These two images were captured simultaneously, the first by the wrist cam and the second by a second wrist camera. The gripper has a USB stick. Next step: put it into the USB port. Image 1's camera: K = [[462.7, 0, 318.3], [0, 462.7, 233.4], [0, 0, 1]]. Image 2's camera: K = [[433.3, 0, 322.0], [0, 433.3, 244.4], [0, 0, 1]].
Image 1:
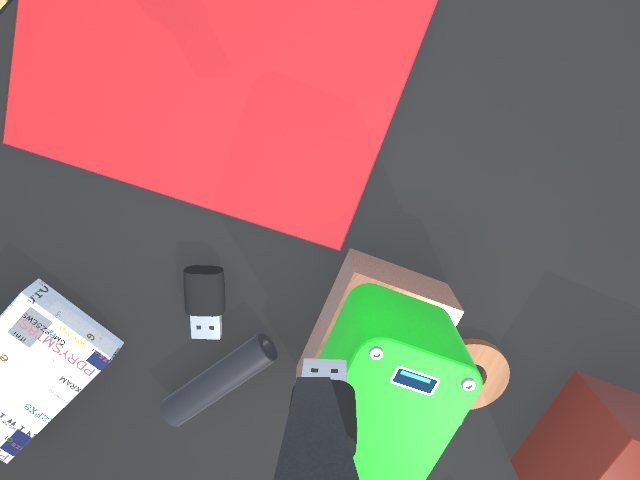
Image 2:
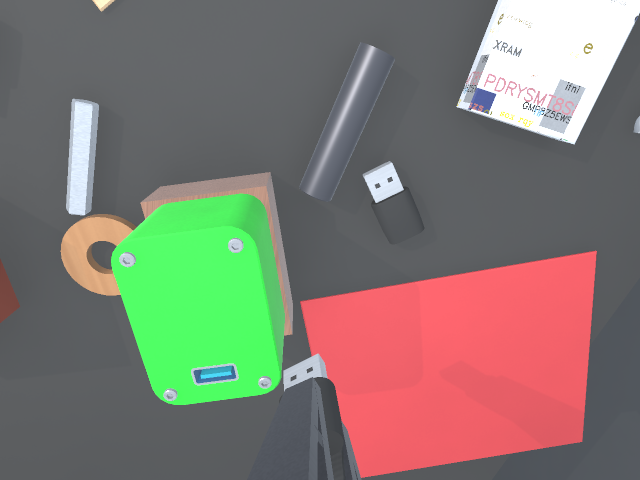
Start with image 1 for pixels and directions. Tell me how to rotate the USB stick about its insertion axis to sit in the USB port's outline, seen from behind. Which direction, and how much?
Clockwise, 21 degrees
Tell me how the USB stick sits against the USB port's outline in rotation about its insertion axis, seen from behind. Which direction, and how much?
Counterclockwise, 21 degrees
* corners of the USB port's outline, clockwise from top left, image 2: (192, 370), (233, 365), (236, 378), (196, 383)
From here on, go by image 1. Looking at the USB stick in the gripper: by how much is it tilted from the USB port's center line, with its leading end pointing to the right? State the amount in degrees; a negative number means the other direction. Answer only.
2
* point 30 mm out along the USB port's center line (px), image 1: (440, 462)
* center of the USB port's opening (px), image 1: (414, 380)
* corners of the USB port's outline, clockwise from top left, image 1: (399, 367), (437, 380), (430, 393), (392, 381)
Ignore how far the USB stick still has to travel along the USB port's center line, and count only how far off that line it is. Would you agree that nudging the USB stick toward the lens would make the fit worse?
Yes
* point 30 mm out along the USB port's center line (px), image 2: (192, 453)
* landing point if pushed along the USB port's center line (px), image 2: (304, 357)
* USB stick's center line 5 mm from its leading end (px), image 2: (305, 377)
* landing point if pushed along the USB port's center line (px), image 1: (324, 356)
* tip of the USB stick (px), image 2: (304, 366)
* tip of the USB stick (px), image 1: (324, 365)
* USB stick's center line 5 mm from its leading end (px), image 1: (324, 376)
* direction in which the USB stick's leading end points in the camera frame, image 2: [-0.10, -0.38, 0.92]
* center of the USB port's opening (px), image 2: (214, 374)
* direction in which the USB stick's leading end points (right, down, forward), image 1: [0.04, -0.31, 0.95]
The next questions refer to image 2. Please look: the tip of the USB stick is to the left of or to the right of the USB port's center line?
right
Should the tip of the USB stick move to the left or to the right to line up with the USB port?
left
